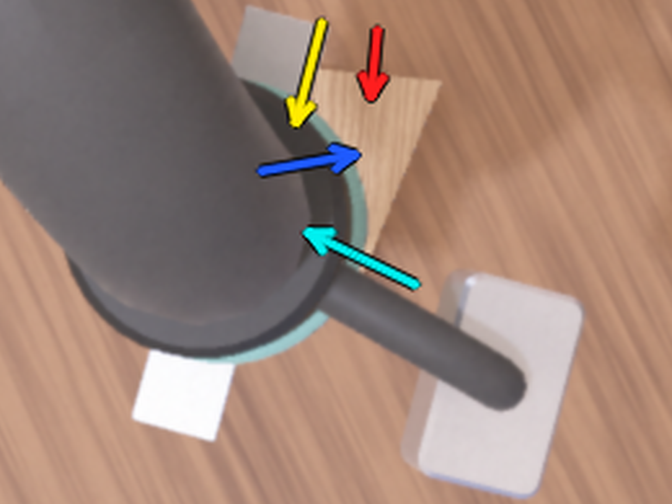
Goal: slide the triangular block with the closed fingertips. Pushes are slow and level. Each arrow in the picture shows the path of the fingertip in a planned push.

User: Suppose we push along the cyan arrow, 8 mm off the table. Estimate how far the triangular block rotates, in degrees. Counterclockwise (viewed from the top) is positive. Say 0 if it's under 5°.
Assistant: -30
